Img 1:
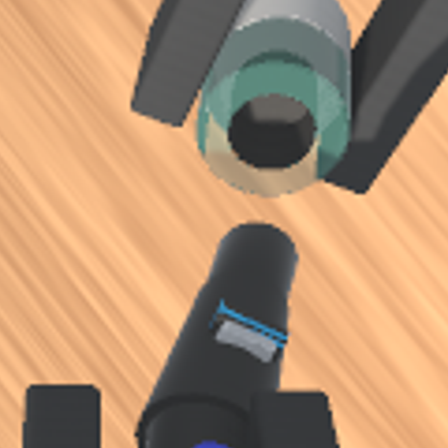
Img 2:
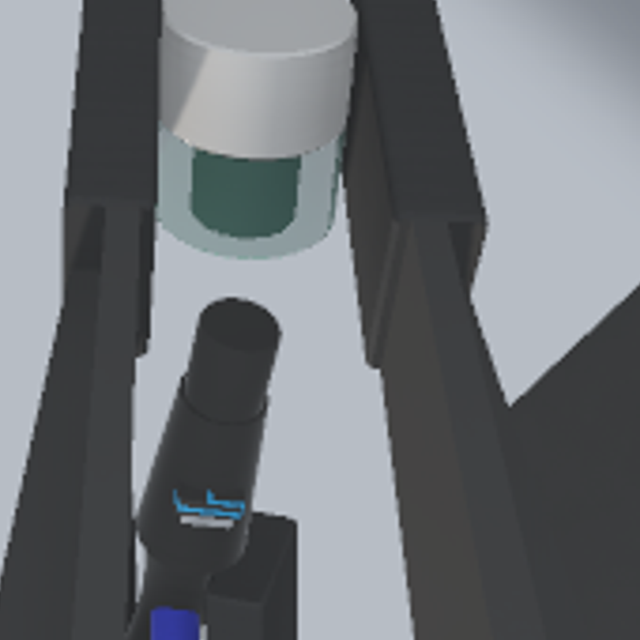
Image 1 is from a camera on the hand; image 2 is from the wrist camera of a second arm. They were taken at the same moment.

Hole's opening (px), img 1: (271, 133)
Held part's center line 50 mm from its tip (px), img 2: (173, 601)
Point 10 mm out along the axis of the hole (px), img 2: (236, 283)
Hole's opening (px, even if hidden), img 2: (242, 208)
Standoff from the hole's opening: 19.6 mm
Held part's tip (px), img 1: (258, 254)
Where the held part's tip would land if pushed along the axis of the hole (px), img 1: (265, 167)
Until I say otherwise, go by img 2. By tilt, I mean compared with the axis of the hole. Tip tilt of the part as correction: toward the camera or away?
As correction, the tip should be tilted 1.8° away from the camera.
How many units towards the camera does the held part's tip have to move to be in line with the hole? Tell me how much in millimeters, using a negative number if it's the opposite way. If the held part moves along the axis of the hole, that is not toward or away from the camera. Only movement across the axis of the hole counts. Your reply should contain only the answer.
5.1
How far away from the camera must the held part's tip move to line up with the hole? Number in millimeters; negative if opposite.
-5.1
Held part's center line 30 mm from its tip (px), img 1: (211, 411)
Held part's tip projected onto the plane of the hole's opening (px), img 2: (252, 184)
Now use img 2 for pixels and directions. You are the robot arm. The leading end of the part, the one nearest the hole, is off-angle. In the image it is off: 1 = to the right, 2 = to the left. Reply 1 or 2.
1
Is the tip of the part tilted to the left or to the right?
The tip is tilted to the right.
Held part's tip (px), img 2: (240, 324)
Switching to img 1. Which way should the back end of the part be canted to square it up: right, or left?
It should be canted right.
